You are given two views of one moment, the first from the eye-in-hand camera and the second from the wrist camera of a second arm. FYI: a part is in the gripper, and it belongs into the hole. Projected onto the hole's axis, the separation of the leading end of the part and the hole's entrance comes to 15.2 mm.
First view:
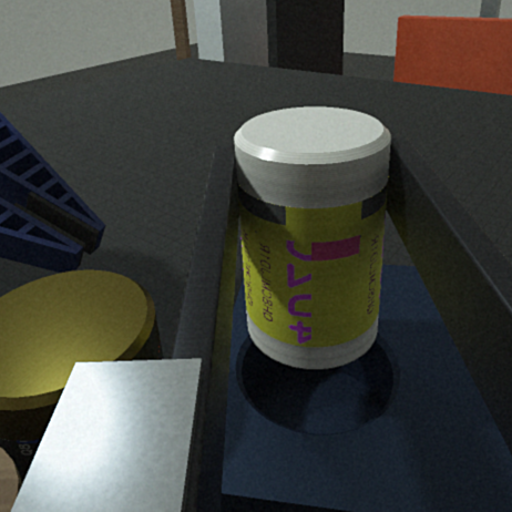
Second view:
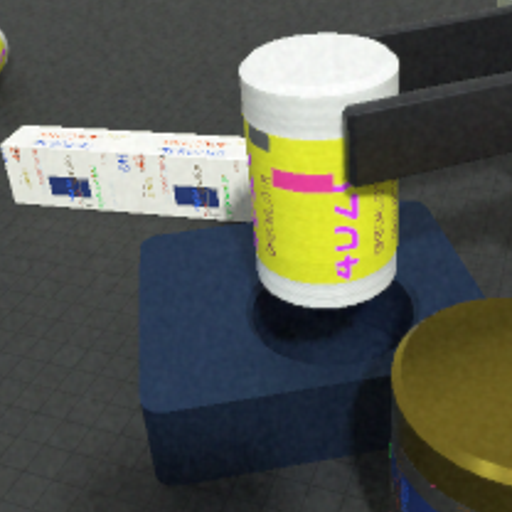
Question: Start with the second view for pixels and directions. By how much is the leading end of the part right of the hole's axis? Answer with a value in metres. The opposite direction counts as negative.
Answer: -0.0012

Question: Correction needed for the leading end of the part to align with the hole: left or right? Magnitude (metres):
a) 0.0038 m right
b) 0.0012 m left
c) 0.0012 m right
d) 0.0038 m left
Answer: c

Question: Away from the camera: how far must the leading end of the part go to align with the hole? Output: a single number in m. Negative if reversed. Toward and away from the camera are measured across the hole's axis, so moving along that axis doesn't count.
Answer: 0.0019

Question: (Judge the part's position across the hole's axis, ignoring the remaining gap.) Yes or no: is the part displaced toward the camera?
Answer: Yes

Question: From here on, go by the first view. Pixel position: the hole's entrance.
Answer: (316, 363)

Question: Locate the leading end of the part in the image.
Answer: (311, 324)

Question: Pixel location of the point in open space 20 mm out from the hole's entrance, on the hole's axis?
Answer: (316, 316)

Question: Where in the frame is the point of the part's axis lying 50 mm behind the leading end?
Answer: (311, 187)

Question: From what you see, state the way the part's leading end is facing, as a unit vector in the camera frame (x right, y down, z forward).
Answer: [0.05, 0.91, 0.42]

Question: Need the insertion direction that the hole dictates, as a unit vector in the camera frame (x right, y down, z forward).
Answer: [0.05, 0.91, 0.42]

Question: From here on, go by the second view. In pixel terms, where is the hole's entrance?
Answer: (332, 304)

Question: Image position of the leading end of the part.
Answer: (326, 268)

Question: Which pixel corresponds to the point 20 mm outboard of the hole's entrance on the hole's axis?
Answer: (330, 252)

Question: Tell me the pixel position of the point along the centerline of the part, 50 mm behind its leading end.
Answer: (320, 119)

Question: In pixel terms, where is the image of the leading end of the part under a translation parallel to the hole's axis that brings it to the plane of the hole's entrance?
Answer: (328, 308)

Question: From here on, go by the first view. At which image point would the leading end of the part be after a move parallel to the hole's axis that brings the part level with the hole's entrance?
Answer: (311, 359)

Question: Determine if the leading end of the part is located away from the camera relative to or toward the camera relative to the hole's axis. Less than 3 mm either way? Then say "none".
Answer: none

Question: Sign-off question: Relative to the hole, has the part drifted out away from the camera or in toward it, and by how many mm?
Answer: Out away from the camera, 1.6 mm
